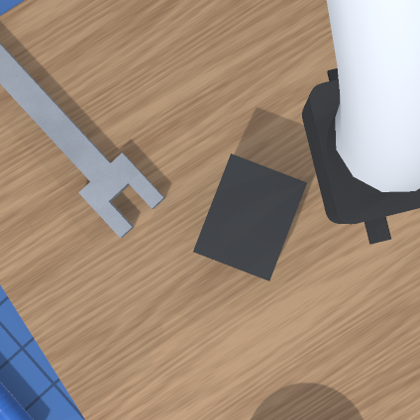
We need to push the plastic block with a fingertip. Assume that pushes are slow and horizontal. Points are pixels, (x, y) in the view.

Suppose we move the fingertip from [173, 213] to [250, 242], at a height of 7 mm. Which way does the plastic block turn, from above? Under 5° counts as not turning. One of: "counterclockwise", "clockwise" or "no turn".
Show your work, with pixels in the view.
In the view, it goes mostly right.
The center of mass is at [250, 217].
The push's line passes below the center of mass.
Pushing right, below the center of mass, turns it counterclockwise.
Answer: counterclockwise
